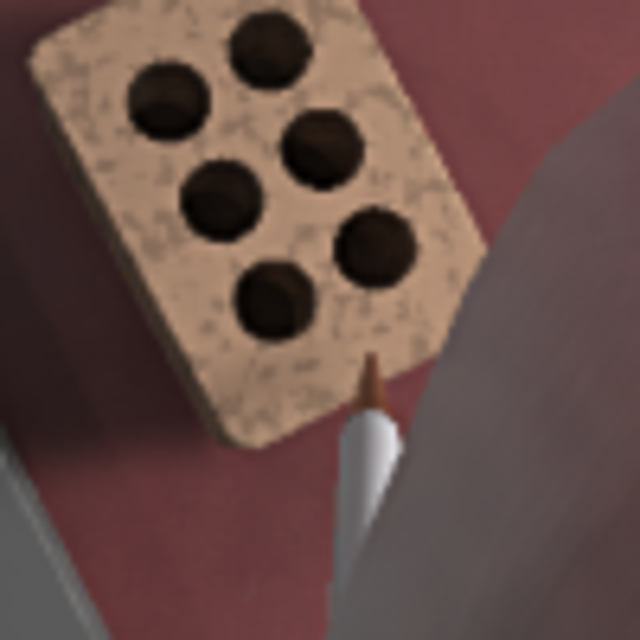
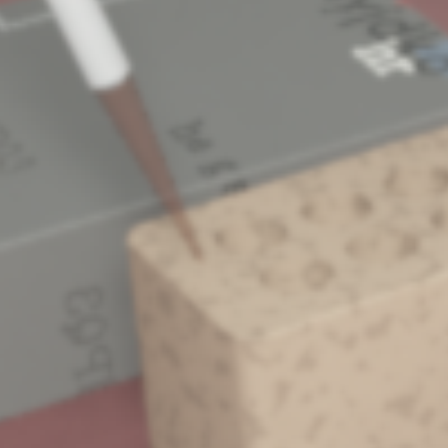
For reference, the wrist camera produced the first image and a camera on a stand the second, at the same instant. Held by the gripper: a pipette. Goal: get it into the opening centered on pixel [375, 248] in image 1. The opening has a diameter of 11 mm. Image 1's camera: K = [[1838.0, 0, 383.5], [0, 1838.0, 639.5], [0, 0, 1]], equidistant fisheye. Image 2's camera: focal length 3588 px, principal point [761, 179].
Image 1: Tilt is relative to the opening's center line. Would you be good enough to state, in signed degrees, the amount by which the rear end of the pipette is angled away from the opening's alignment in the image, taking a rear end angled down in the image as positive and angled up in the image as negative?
+19.6°
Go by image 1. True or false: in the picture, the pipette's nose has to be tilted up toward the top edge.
False
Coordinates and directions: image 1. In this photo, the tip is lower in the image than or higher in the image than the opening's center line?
lower
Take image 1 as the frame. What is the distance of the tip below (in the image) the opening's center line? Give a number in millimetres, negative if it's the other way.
14
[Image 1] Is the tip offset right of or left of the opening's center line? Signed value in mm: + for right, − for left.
-1
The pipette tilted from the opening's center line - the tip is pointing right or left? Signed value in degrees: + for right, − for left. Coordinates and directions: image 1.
7.7
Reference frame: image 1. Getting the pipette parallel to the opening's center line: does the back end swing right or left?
right
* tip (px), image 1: [371, 354]
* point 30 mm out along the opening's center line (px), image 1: [412, 221]
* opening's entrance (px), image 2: [296, 274]
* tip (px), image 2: [201, 260]
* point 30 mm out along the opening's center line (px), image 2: [280, 94]
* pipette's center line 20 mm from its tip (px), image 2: [143, 143]
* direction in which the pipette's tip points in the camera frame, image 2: [0.37, 0.86, 0.36]
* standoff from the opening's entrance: 3 mm
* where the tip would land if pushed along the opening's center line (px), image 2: [203, 278]
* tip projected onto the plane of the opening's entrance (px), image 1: [368, 355]
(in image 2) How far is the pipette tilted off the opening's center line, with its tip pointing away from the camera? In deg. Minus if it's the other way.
-9.3
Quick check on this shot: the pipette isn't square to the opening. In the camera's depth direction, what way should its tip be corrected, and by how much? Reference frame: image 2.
Away from the camera, 9.3°
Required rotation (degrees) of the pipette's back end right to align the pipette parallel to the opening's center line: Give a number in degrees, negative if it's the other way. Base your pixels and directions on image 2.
19.1
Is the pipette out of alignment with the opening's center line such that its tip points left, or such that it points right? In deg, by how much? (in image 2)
right, 19.1°
